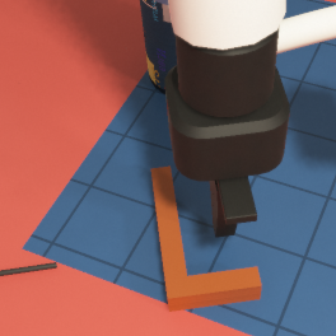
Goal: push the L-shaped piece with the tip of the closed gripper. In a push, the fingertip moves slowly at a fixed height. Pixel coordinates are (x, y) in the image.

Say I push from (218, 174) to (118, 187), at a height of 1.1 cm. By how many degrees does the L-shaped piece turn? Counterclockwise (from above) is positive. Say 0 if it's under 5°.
31
